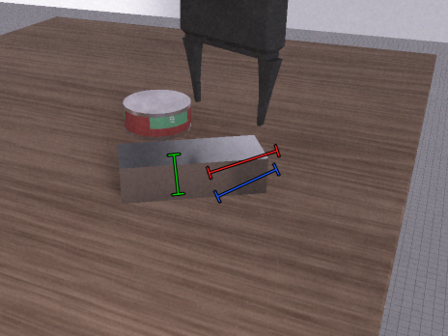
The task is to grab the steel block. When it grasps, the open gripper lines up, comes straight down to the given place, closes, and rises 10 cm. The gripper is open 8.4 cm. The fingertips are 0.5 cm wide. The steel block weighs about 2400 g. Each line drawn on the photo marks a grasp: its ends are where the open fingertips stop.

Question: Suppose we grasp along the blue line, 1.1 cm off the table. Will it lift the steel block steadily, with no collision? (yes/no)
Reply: no
